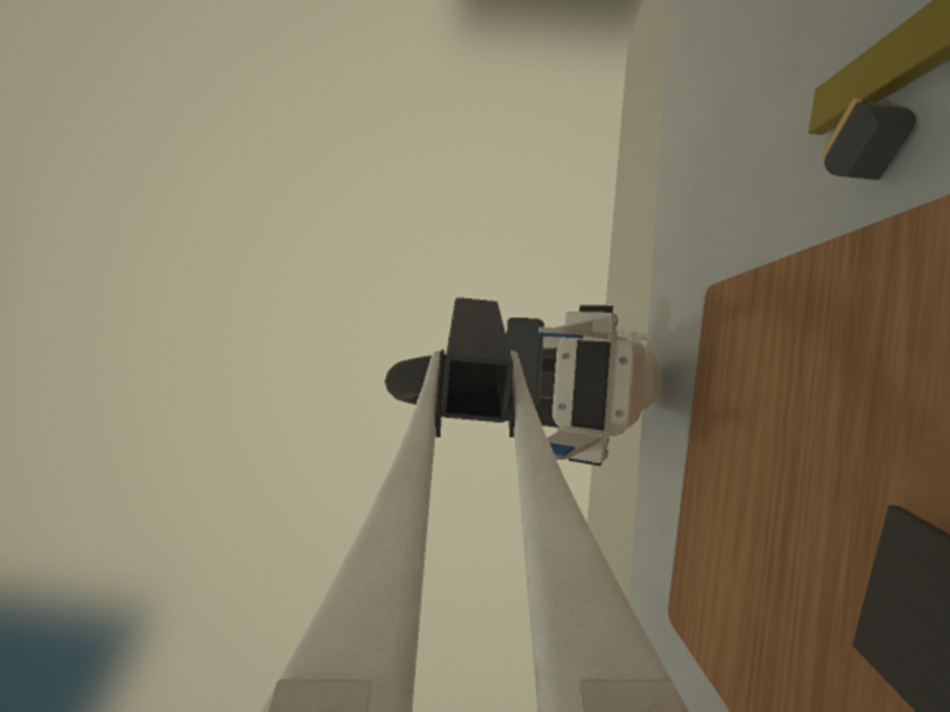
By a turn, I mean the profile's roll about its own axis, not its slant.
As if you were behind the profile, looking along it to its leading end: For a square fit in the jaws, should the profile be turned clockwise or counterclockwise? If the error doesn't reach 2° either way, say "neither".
Counterclockwise

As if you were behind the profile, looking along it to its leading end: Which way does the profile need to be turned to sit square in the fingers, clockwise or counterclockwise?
Counterclockwise

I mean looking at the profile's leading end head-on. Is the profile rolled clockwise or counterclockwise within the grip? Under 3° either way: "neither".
Counterclockwise
